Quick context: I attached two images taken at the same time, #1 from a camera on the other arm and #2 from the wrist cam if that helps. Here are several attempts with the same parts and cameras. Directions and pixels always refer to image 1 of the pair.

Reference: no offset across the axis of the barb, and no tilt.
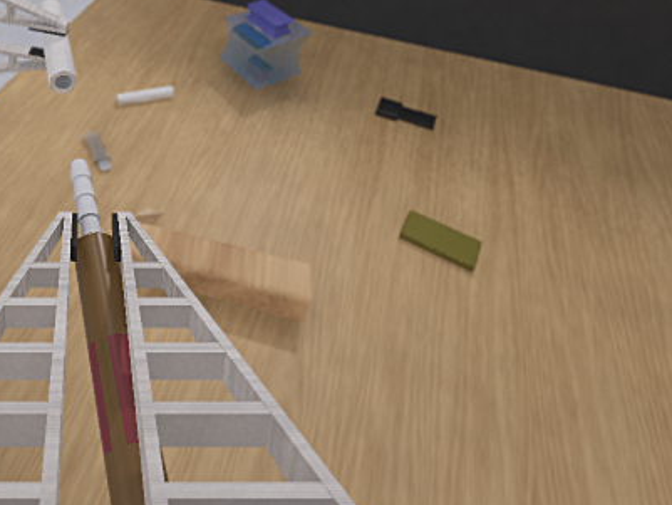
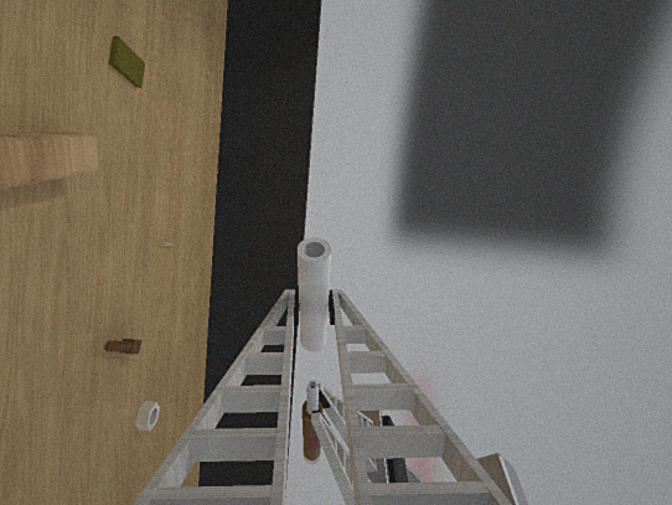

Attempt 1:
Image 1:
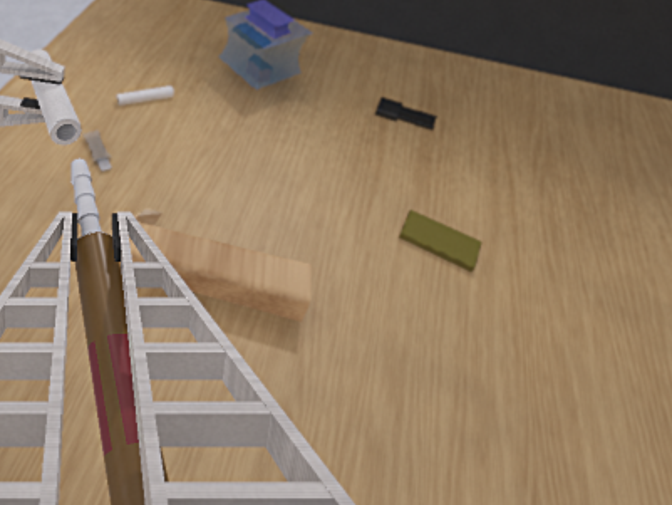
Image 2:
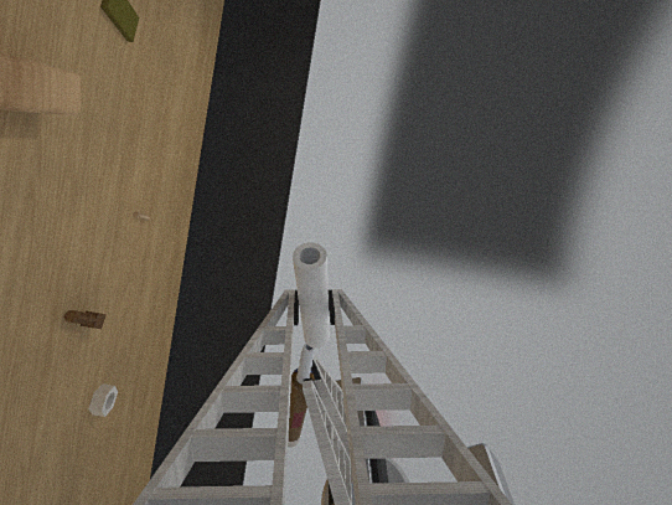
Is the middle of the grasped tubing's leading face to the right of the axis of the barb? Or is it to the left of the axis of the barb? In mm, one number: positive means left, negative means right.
2
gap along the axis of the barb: 13 mm

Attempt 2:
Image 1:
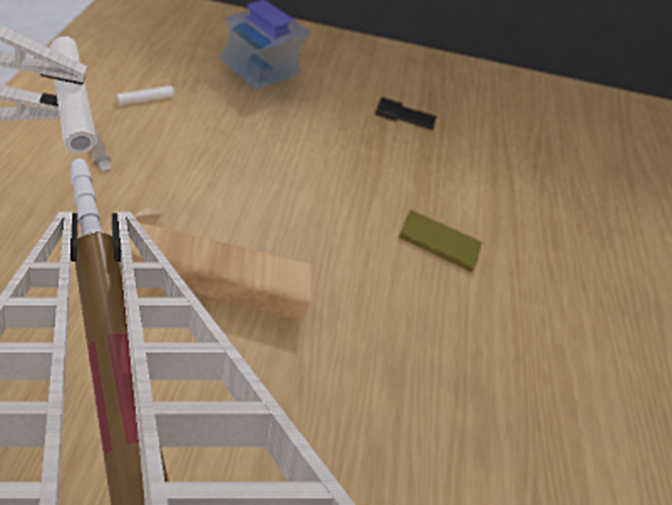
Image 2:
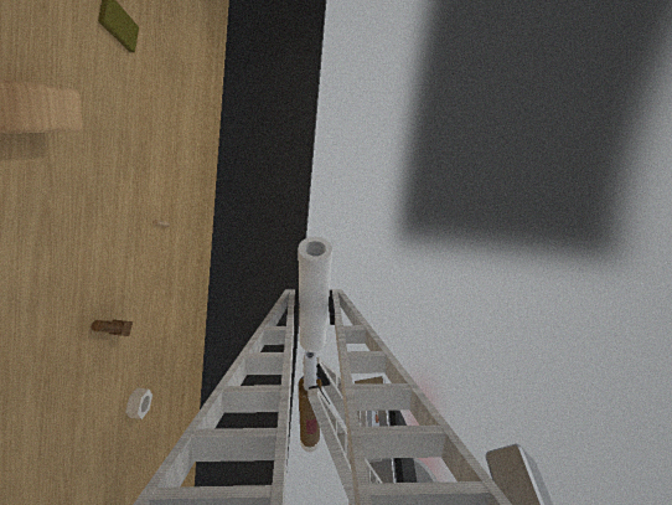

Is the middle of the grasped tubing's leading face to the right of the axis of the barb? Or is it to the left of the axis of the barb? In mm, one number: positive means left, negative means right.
-2
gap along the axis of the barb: 8 mm
